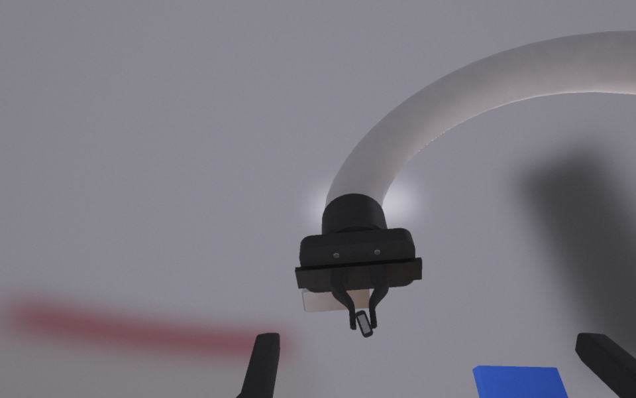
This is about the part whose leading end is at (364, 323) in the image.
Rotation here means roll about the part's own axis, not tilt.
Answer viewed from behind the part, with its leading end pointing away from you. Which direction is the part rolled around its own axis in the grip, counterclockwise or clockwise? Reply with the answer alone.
clockwise

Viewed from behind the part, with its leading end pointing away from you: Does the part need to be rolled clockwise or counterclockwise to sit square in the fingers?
counterclockwise

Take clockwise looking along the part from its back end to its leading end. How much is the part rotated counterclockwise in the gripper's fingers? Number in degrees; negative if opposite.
-17
